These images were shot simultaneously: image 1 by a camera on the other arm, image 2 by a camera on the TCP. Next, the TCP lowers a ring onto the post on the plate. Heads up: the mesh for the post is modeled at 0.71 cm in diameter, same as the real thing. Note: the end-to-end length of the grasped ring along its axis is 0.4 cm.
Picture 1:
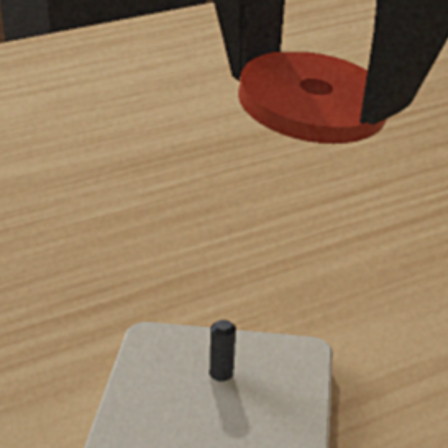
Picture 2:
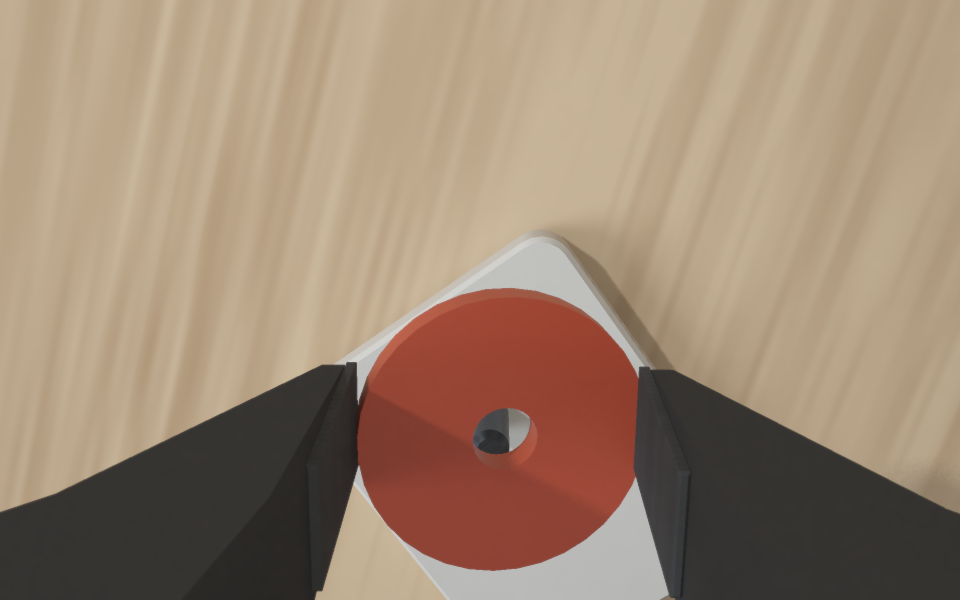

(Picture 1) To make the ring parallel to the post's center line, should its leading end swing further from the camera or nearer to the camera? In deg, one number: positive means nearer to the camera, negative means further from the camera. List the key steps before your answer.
Leading end at (311, 104)
10 mm back along its center line: (322, 64)
If it were straight, that would be at (316, 61)
The difference has a component of 1.6 px nearer to the camera
At about 1.47 px/mm, that's 1.6 / 1.47 = 1.1 mm
Its back end leans asin(1.1 / 10) = 6° that way, so its leading end points further from the camera
=> 6
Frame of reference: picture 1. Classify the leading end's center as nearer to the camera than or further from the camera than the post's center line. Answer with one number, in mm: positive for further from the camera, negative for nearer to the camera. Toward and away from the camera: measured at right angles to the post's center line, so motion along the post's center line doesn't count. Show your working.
Picture 1: leading end at (311, 104), post at (223, 324)
Picture 2: leading end at (498, 424), post at (489, 450)
Let g be the gap along the axis, d the offset away from picture 1's camera, and s the offset to the right in picture 1
s ≈ 17.6 mm
In picture 1 it looks 53.6 mm out along the axis: 0.81 g + 0.58 d - 0.03 s = 53.6
In picture 2 it looks -3.3 mm out along the axis: 0.41 g - 0.71 d - 0.57 s = -3.3
Solving: g = 52.1 mm, d = 20.6 mm
=> 20.6
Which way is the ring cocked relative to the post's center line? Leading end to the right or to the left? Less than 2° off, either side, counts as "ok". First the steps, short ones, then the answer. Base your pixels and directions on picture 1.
Leading end at (311, 104)
10 mm back along its center line: (322, 64)
If it were straight, that would be at (316, 61)
The difference has a component of 6.1 px to the right
At about 4.39 px/mm, that's 6.1 / 4.39 = 1.4 mm
Its back end leans asin(1.4 / 10) = 8° that way, so its leading end points to the left
=> left
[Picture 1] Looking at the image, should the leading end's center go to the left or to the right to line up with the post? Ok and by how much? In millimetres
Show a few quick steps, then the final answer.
Leading end at (311, 104), post at (223, 324)
Gap along the axis ≈ 52.0 mm
Pushed straight on, it lands at (291, 287)
Its miss has a component of 64.5 px to the right
Scale that way ≈ 3.66 px/mm
Offset = 64.5 / 3.66 = 17.6 mm
=> left, 17.6 mm
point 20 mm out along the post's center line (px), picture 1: (226, 259)
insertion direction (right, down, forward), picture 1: [0.04, 0.75, 0.66]
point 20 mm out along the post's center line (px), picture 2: (488, 501)
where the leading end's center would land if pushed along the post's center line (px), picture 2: (498, 307)
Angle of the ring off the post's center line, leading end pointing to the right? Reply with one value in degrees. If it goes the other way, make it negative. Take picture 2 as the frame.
-10
